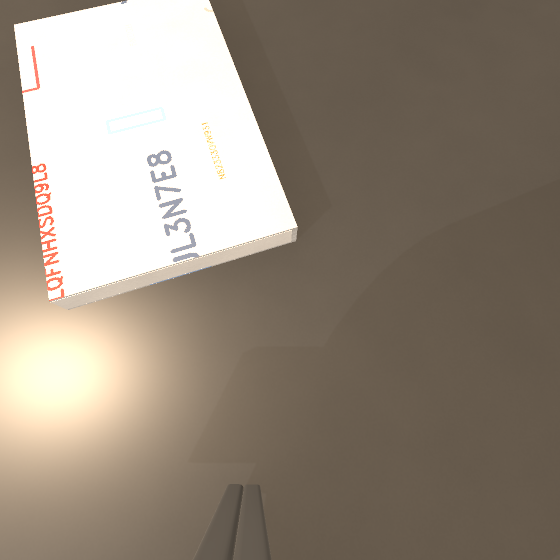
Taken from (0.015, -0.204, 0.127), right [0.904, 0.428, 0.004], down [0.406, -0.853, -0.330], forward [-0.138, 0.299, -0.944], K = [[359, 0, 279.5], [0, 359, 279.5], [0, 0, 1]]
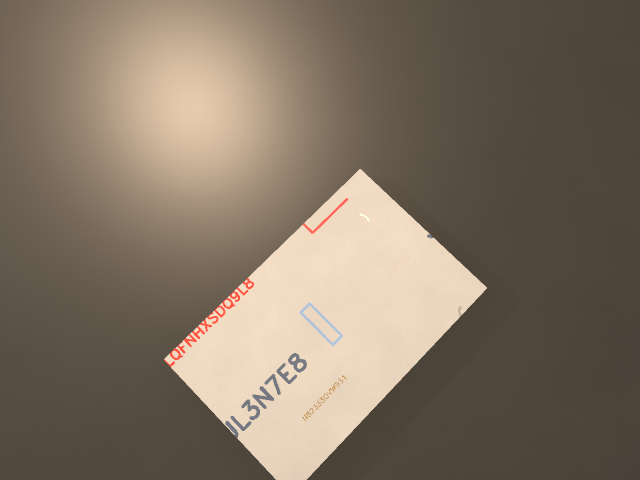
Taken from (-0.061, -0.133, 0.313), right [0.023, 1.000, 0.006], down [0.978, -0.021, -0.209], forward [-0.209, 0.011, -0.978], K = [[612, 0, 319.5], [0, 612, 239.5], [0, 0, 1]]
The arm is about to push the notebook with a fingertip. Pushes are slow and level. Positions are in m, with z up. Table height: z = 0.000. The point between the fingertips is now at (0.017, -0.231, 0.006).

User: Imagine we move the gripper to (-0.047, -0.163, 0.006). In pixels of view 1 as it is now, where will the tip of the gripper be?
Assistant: (174, 227)

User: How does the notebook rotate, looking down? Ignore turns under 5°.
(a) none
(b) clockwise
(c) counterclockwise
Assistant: a
